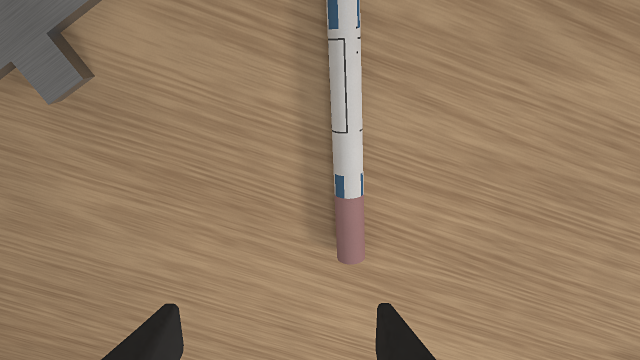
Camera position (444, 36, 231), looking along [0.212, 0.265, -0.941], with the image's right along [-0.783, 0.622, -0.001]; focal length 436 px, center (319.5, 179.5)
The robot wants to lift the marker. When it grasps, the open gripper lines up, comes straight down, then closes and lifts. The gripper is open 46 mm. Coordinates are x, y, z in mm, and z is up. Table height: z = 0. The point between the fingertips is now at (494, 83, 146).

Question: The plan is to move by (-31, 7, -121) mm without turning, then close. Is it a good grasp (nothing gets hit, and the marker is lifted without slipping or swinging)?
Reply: No

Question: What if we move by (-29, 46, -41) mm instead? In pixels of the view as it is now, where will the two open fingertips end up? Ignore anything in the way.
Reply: (374, 292) and (510, 291)
